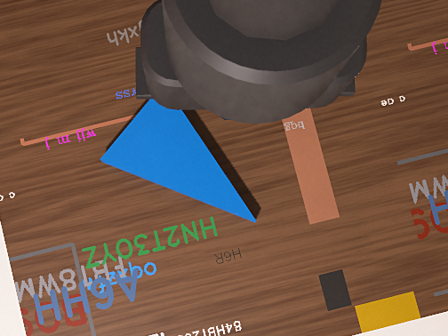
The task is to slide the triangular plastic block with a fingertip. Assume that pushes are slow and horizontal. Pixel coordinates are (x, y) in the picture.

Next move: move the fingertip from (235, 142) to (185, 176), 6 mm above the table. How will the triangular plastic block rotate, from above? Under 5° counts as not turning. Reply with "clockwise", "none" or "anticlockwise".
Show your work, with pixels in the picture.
In the picture, it goes mostly left.
The center of mass is at (173, 155).
The push's line passes below the center of mass.
Pushing left, below the center of mass, turns it clockwise.
Answer: clockwise
